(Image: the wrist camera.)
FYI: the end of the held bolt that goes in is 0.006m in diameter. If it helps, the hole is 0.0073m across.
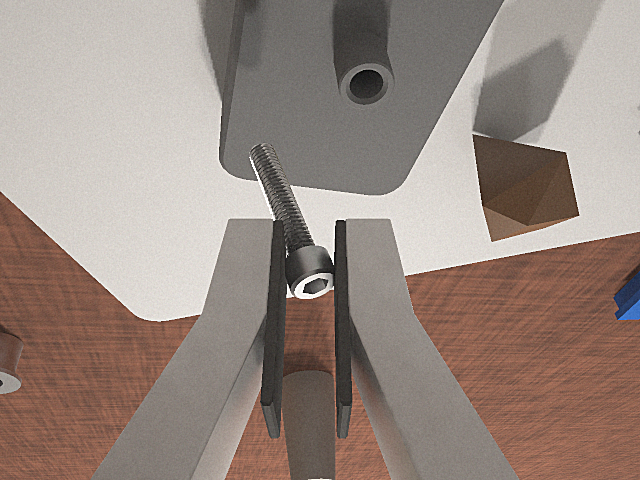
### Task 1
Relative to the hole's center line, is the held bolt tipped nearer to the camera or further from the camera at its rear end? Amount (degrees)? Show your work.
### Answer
If it were straight, the held bolt would be seen about 42° from end-on
It's seen about 44° from end-on
Its rear end leans 44 - 42 = 2° further from the camera, so its leading end points nearer to the camera
Final answer: 2° further
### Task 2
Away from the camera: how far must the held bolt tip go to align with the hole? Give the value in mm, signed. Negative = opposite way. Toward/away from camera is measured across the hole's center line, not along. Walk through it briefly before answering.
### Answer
Leading end at x=261, y=152, hole at x=367, y=87
Gap along the axis ≈ 4.8 mm
Pushed straight in, it lands at x=261, y=138
Its miss has a component of 38.7 px further from the camera
Scale that way ≈ 3.64 px/mm
Offset = 38.7 / 3.64 = 10.6 mm
Final answer: -10.6
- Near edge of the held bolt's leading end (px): x=259, y=142
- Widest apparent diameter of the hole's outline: 35 px
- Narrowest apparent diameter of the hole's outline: 28 px
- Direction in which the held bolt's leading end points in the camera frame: [-0.33, -0.76, 0.57]
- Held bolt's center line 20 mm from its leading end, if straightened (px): x=262, y=219
